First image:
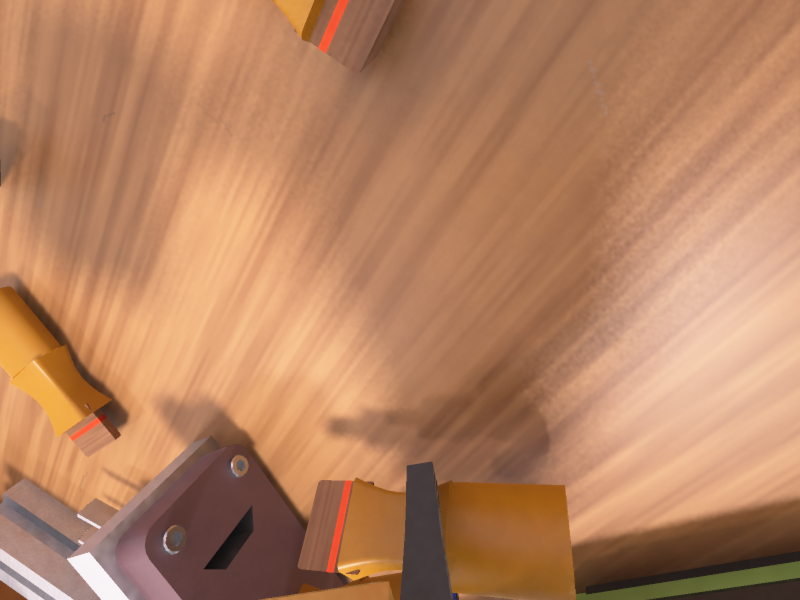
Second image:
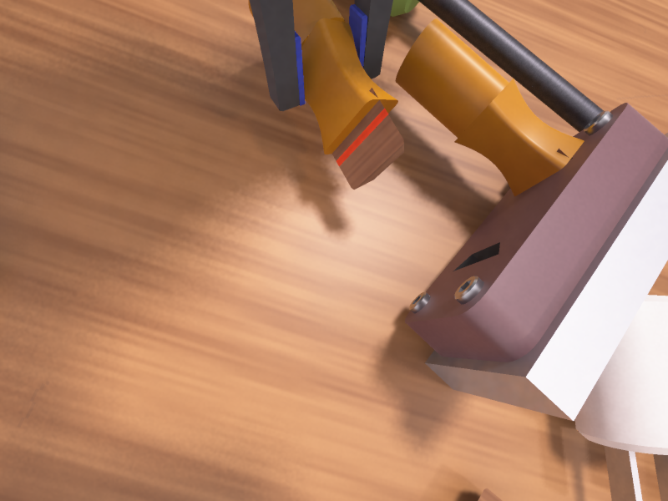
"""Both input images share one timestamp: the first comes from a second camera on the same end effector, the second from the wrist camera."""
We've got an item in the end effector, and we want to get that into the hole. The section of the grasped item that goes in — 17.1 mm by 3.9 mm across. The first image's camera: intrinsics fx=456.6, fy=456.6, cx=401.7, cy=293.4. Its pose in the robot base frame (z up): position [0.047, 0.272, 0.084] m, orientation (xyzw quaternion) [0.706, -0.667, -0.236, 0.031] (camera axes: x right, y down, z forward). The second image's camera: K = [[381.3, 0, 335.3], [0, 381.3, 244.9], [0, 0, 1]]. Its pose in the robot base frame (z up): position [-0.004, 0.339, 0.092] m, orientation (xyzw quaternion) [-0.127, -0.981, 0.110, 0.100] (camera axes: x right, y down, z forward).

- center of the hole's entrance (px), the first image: (235, 541)
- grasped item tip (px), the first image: (312, 524)
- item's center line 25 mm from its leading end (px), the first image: (426, 532)
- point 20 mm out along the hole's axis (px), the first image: (294, 527)
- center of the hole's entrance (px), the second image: (479, 256)
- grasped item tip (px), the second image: (382, 167)
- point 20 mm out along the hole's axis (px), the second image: (408, 191)
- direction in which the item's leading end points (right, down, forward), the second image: [0.47, 0.87, -0.17]
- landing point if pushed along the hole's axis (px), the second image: (481, 257)
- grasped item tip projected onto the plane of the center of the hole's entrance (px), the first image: (227, 545)
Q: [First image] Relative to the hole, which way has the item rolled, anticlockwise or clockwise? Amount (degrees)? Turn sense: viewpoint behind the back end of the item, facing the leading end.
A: 29° anticlockwise
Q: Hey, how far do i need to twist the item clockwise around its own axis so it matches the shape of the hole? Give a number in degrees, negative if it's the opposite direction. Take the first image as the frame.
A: 29
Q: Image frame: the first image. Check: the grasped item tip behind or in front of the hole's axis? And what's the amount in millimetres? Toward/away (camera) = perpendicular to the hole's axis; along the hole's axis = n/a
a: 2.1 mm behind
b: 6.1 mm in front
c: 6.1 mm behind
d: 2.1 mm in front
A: d
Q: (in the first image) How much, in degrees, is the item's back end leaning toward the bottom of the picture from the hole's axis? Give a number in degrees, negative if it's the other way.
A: 14
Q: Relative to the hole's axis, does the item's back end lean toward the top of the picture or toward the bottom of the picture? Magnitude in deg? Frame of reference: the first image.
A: 14° down
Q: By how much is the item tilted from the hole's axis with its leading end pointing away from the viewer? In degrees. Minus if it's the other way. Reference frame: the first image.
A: -14
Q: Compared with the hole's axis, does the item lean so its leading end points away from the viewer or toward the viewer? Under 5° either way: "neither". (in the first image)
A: toward
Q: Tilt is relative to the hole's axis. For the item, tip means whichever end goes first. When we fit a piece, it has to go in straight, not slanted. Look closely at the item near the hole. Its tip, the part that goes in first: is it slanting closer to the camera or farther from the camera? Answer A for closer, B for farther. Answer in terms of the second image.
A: A
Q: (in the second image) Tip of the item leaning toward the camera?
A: Yes
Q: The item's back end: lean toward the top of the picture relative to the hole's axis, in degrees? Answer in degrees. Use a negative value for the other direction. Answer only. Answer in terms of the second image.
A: 16
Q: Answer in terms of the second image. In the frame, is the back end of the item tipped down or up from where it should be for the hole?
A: up
